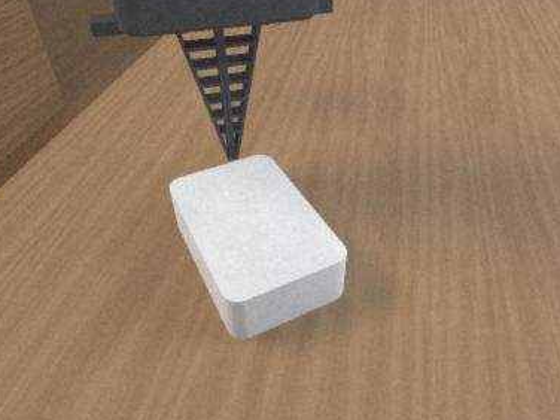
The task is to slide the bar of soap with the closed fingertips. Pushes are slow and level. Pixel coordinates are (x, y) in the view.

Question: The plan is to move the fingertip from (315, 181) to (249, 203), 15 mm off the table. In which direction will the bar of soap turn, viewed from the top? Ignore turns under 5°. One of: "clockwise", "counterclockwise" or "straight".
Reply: counterclockwise
